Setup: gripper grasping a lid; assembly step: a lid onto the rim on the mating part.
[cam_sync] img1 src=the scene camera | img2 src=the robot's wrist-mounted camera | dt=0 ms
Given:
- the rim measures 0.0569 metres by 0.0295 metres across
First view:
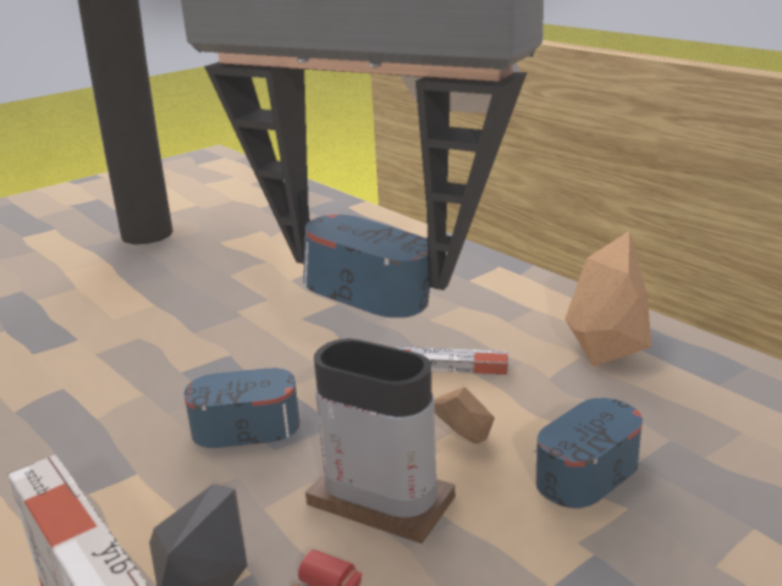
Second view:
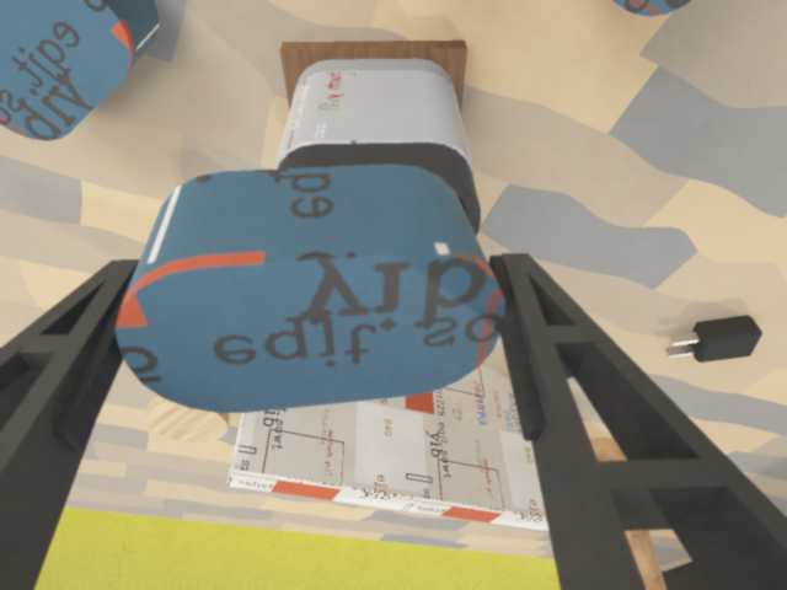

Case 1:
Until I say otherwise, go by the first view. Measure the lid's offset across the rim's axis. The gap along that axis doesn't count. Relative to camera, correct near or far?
Near

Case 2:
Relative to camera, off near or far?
Far

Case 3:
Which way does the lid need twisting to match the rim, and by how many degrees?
Counterclockwise, 2.0°

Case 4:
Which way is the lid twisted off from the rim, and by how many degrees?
Clockwise, 2.0°

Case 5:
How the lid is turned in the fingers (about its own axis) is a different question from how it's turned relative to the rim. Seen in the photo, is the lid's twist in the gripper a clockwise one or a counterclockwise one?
It's a clockwise twist.

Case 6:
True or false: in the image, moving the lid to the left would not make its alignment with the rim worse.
False

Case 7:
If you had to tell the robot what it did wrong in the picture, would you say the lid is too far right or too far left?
I'd say it's too far left.

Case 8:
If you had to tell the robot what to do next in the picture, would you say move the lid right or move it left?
I'd say move it right.

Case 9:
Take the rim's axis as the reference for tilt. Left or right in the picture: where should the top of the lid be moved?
Left

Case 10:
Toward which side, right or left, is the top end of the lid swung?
right
